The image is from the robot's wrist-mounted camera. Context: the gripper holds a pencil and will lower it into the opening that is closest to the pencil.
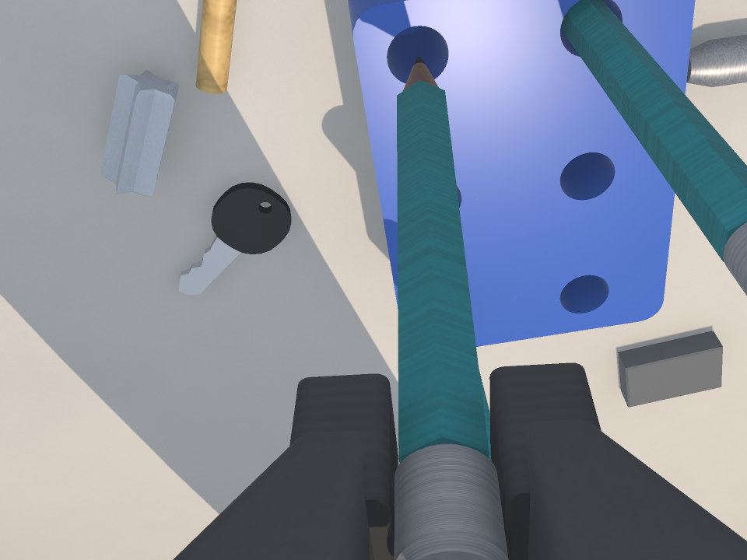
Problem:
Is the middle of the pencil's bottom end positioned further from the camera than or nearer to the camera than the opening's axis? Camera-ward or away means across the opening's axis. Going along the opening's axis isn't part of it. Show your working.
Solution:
Leading end at (419, 59), opening at (417, 56)
Gap along the axis ≈ 4.3 mm
Pushed straight in, it lands at (416, 51)
Its miss has a component of 5.2 px nearer to the camera
Scale that way ≈ 4.41 px/mm
Offset = 5.2 / 4.41 = 1.2 mm
So: nearer
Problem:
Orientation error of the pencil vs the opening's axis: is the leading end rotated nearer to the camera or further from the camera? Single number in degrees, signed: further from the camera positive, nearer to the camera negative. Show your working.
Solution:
Leading end at (419, 59)
50 mm back along its center line: (426, 178)
If it were straight, that would be at (455, 182)
The difference has a component of 11.6 px nearer to the camera
At about 5.28 px/mm, that's 11.6 / 5.28 = 2.2 mm
Its rear end leans asin(2.2 / 50) = 3° that way, so its leading end points further from the camera
So: 3
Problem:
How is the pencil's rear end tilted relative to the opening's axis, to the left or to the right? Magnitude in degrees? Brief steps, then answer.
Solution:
Leading end at (419, 59)
50 mm back along its center line: (426, 178)
If it were straight, that would be at (455, 182)
The difference has a component of 26.4 px to the left
At about 6.25 px/mm, that's 26.4 / 6.25 = 4.2 mm
Its rear end leans asin(4.2 / 50) = 5° that way, so its leading end points to the right
So: 5° left
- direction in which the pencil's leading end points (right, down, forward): [0.02, -0.60, 0.80]
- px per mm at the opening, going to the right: 4.7
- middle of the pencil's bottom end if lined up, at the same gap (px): (420, 64)
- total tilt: 5°
